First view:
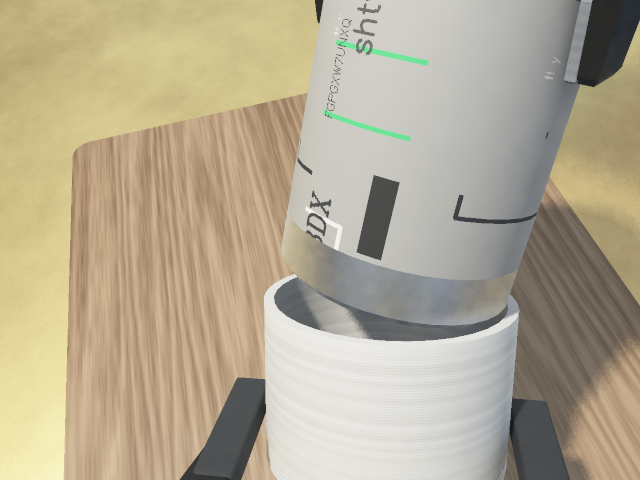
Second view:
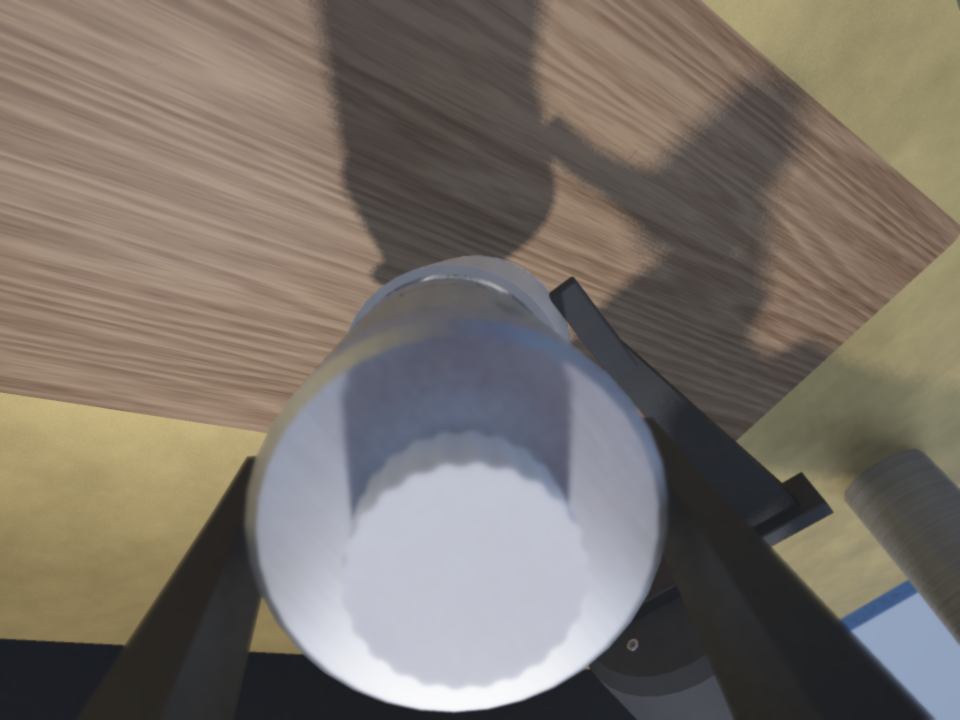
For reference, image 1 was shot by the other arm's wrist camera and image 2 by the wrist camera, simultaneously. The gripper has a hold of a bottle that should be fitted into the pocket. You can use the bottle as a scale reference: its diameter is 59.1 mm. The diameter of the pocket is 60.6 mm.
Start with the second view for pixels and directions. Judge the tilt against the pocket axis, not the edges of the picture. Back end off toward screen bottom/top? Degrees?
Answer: Toward screen top, 2°
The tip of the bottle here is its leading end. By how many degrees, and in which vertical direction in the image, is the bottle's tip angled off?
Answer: 2° down
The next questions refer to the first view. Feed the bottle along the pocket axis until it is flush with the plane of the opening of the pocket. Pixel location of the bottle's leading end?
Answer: [391, 296]
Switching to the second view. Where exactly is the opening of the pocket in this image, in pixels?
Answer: [451, 381]
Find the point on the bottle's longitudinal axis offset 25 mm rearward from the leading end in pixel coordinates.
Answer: [450, 411]
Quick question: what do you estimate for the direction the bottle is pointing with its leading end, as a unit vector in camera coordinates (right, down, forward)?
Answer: [-0.07, -0.19, 0.98]
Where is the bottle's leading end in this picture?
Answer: [448, 386]
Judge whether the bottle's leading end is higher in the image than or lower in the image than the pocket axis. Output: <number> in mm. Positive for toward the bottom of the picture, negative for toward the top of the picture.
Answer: -0.3
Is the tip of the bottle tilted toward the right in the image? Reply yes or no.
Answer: no
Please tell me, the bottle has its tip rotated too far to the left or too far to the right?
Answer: Too far to the left.
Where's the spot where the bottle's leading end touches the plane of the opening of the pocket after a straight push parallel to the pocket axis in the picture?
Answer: [453, 380]
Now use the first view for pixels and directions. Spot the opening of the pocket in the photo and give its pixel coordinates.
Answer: [388, 295]
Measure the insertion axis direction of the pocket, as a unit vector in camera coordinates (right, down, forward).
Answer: [-0.01, 0.98, 0.21]
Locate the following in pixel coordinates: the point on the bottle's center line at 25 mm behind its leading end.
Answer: [414, 181]
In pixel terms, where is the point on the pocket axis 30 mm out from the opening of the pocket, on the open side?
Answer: [392, 183]
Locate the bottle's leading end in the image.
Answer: [392, 272]
